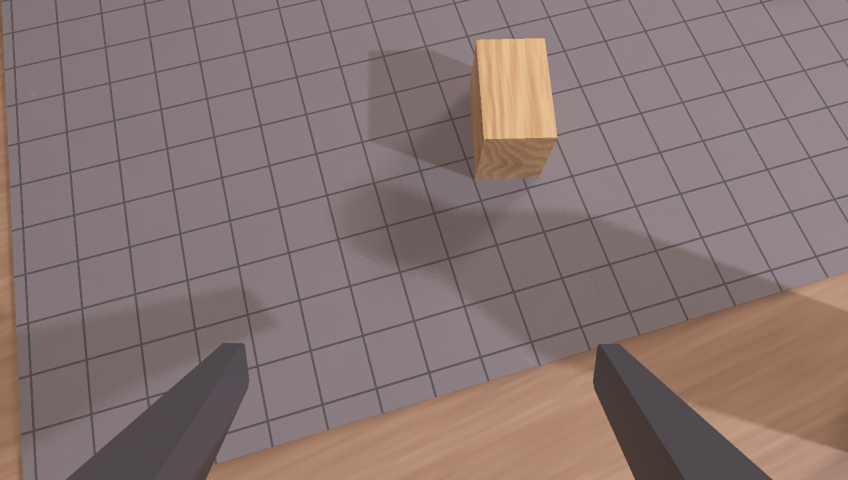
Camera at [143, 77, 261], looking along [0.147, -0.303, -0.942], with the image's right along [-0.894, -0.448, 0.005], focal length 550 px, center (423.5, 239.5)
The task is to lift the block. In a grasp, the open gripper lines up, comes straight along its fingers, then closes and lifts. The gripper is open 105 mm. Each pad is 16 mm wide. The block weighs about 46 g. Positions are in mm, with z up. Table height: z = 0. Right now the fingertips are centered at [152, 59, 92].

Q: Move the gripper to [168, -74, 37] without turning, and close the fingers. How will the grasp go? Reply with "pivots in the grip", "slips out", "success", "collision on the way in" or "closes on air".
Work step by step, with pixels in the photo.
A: Open fingertips: [407, 108] and [628, 109]
Their height above the table: 37 mm
Way in: clear.
The fingers overlap it by 13 mm from their tips.
Width at the pads: 33 mm
Once gripped, the pads press on it head-on.
Weight: about 46 g
Center of mass: [508, 111]
The pads can hold that.
Answer: success

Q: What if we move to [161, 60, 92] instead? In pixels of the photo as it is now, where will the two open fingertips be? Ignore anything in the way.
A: [219, 353] and [566, 354]

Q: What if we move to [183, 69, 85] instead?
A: [154, 350] and [486, 351]
